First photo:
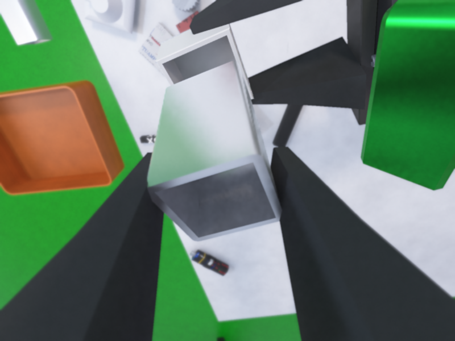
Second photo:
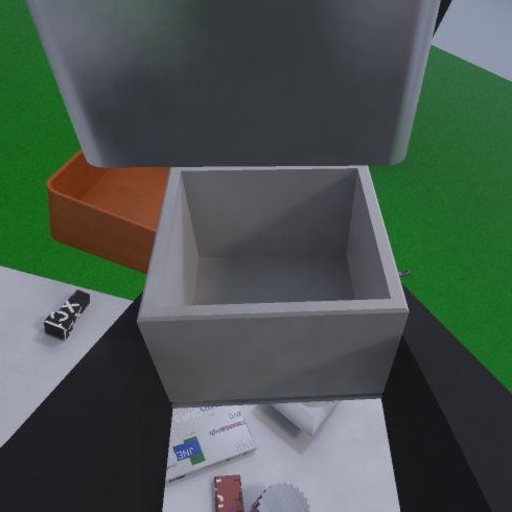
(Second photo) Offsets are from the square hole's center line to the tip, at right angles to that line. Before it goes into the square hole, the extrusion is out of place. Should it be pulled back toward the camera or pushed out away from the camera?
Pushed out
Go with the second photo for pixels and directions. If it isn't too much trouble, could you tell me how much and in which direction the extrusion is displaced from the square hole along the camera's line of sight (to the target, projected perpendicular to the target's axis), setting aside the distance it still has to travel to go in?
1.5 mm toward the camera
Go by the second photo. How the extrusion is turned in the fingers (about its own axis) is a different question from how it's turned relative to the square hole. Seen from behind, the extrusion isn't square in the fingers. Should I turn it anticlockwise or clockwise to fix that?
clockwise
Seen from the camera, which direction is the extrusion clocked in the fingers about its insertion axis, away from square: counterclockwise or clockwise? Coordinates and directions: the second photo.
counterclockwise
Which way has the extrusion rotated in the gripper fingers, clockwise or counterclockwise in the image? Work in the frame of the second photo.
Counterclockwise
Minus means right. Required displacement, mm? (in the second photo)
-1.8 mm
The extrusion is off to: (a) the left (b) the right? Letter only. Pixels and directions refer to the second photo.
a
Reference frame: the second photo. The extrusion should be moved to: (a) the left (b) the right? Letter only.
b
